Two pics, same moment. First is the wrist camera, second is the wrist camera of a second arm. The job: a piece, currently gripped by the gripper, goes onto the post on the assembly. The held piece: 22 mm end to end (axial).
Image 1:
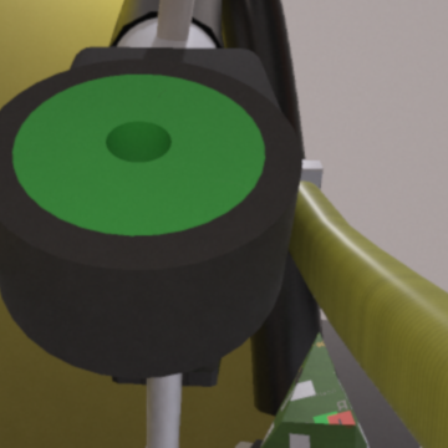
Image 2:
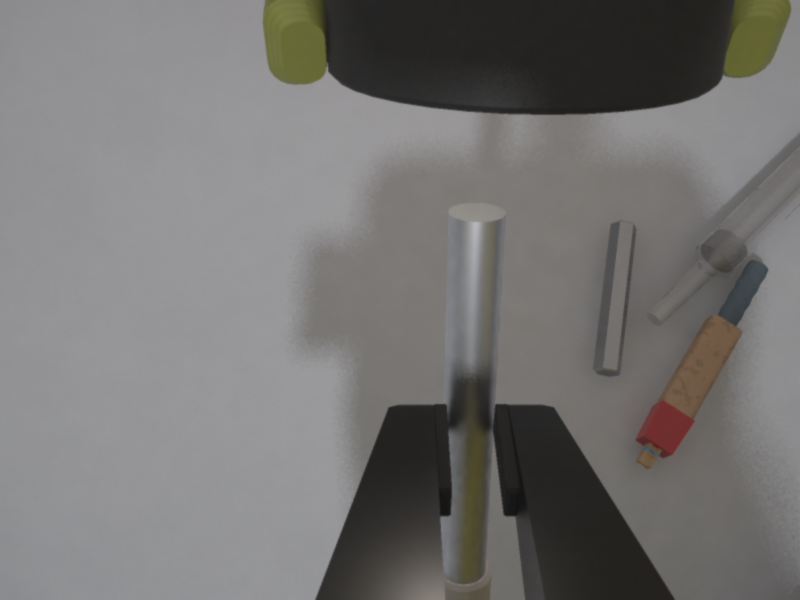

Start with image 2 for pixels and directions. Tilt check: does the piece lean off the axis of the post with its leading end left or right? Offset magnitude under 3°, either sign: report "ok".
ok
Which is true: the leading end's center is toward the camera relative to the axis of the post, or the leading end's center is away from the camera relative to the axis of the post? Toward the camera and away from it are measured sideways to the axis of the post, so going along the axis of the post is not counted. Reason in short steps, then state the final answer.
Image 2: leading end at (519, 72), post at (477, 212)
Image 1: leading end at (139, 246), post at (166, 295)
Let g be the gap along the axis, d the offset away from image 2's camera, and s the offset to the right in image 2
s ≈ 4.2 mm
In image 2 it looks 16.7 mm out along the axis: 0.94 g + 0.33 d - 0.01 s = 16.7
In image 1 it looks 7.3 mm out along the axis: 0.61 g - 0.79 d + 0.08 s = 7.3
Solving: g = 16.4 mm, d = 3.9 mm
So: away
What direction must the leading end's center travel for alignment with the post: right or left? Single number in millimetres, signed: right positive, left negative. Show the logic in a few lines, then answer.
Leading end at (519, 72), post at (477, 212)
Gap along the axis ≈ 16.4 mm
Pushed straight on, it lands at (511, 203)
Its miss has a component of 33.6 px right
Scale that way ≈ 7.98 px/mm
Offset = 33.6 / 7.98 = 4.2 mm
So: -4.2
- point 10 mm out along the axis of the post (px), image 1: (167, 258)
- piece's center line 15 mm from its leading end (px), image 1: (139, 176)
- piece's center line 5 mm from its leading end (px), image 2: (521, 28)
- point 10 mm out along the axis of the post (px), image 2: (480, 132)
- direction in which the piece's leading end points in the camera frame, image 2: [0.00, 0.90, 0.43]
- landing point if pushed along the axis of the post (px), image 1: (140, 310)
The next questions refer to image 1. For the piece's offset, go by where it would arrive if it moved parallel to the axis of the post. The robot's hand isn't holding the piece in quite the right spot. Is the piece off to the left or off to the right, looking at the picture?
It's off to the left.
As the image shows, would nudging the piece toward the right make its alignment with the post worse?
No
